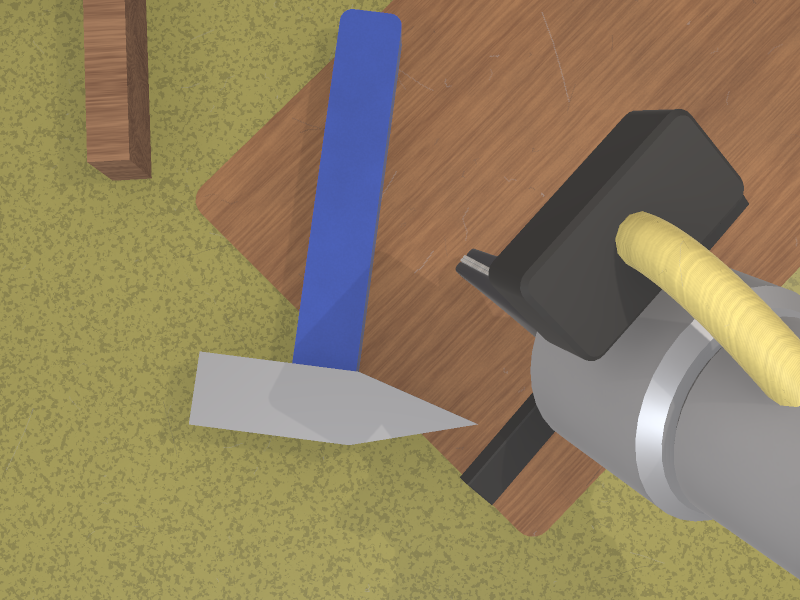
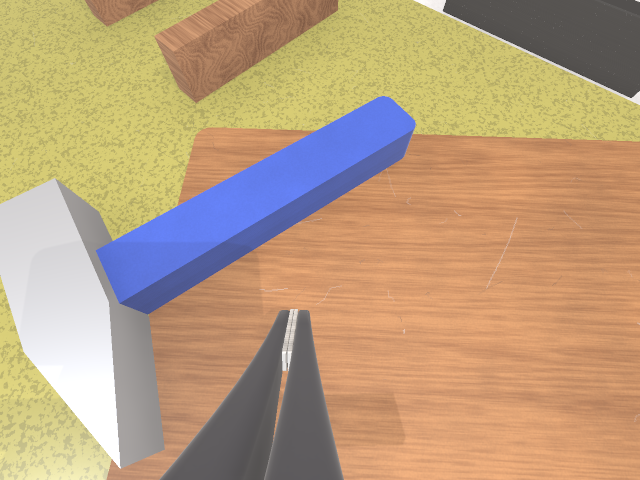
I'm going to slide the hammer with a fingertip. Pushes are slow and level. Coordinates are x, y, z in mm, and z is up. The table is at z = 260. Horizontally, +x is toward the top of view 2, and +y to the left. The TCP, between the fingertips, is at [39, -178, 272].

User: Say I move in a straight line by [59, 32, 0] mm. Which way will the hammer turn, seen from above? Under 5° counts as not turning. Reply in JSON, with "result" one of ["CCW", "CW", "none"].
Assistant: {"result": "CCW"}

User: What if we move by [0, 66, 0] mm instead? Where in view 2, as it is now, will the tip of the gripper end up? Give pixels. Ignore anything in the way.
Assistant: [128, 316]
